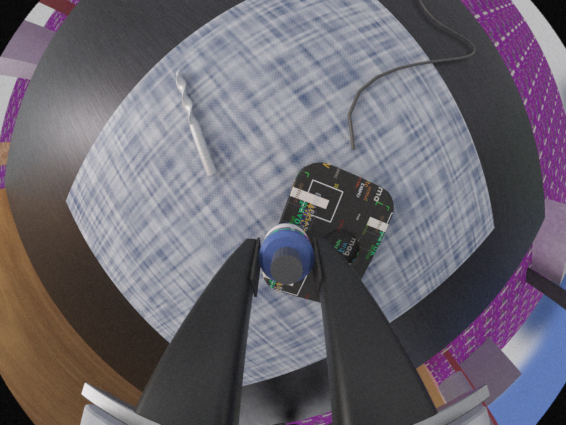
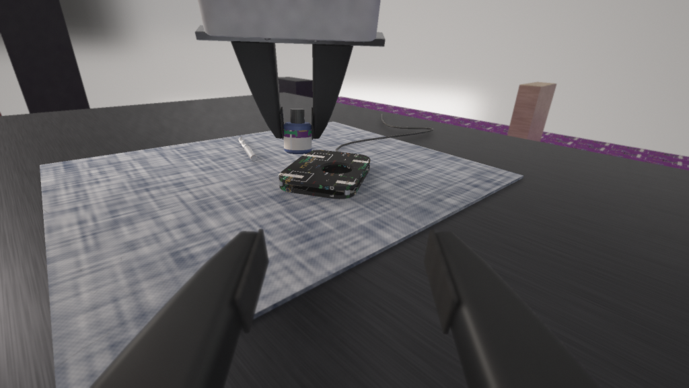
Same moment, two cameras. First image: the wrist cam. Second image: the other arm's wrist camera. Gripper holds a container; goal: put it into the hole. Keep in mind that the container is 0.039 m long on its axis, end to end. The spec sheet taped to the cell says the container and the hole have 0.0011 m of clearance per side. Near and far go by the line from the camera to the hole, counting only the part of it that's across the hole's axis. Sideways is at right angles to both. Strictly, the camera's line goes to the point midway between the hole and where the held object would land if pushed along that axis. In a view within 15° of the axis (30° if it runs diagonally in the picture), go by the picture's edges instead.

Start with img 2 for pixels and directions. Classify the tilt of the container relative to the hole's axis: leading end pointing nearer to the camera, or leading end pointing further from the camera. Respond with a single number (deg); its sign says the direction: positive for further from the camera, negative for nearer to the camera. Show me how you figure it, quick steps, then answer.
If it were straight, the container would be seen about 73° from end-on
It's seen about 79° from end-on
Its tail end leans 79 - 73 = 6° further from the camera, so its leading end points nearer to the camera
Answer: -6
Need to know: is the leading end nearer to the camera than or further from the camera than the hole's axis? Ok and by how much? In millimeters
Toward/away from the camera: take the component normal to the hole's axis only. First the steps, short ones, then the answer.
Img 2: leading end at [298, 152], hole at [336, 167]
Img 1: leading end at [286, 244], hole at [340, 251]
Let g be the gap along the axis, d the offset away from img 2's camera, and s the offset to the right in img 2
s ≈ -35.8 mm
In img 2 it looks 13.5 mm out along the axis: 0.94 g + 0.34 d + 0.02 s = 13.5
In img 1 it looks -19.4 mm out along the axis: 0.47 g - 0.73 d + 0.5 s = -19.4
Solving: g = 11.7 mm, d = 9.6 mm
Answer: 9.6 mm further
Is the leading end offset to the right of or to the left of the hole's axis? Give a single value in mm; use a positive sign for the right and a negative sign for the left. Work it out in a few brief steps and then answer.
Leading end at [298, 152], hole at [336, 167]
Gap along the axis ≈ 11.7 mm
Pushed straight in, it lands at [298, 164]
Its miss has a component of 38.4 px to the left
Scale that way ≈ 1.07 px/mm
Offset = 38.4 / 1.07 = 35.9 mm
Answer: -35.9
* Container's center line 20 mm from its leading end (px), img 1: [286, 255]
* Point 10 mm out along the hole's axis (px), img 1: [344, 257]
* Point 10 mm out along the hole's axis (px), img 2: [337, 157]
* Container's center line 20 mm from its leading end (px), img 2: [297, 130]
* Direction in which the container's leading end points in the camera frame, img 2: [-0.03, 0.95, 0.31]
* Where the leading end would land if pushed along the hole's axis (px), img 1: [286, 237]
